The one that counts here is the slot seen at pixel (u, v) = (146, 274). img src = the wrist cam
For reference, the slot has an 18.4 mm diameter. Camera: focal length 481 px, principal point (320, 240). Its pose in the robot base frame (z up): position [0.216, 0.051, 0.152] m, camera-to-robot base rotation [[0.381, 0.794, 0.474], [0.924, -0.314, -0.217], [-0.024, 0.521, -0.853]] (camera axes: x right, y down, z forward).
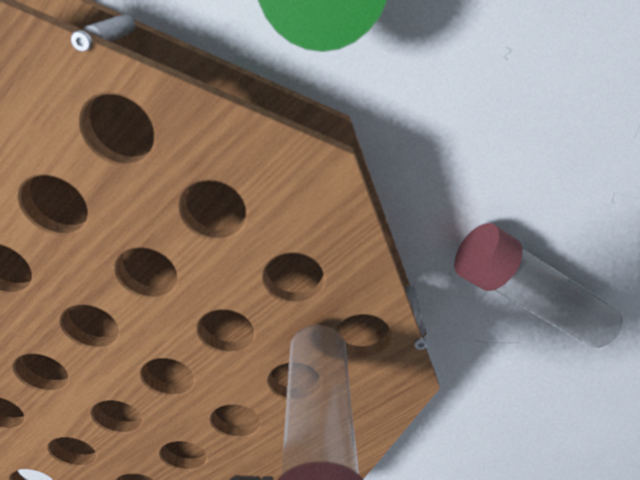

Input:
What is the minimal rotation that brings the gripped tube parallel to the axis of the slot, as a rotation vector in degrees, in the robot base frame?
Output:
[4, 5, 0]
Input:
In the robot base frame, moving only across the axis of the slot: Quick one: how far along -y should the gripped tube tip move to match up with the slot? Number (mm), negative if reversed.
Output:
39.5
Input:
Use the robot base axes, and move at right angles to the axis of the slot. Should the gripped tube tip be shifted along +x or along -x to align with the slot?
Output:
-x
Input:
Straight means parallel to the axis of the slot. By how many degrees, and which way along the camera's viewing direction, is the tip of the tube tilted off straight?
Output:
7° away from the camera
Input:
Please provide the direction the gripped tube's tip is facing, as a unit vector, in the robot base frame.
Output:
[0.09, -0.07, -0.99]
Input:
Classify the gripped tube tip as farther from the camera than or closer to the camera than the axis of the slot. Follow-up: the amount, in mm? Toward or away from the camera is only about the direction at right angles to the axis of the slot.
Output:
farther, 7.2 mm
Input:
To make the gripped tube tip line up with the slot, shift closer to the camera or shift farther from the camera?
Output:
closer
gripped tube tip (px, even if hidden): (318, 346)
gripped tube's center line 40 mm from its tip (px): (319, 449)
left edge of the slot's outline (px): (116, 266)
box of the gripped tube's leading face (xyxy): [293, 325, 343, 366]
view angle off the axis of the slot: 41 degrees
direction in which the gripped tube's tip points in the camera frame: [-0.01, -0.42, 0.91]
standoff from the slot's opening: 5.4 mm
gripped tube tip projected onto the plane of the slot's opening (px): (318, 334)
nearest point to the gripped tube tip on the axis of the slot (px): (140, 284)
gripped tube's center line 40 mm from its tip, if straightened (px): (313, 461)
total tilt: 7 degrees
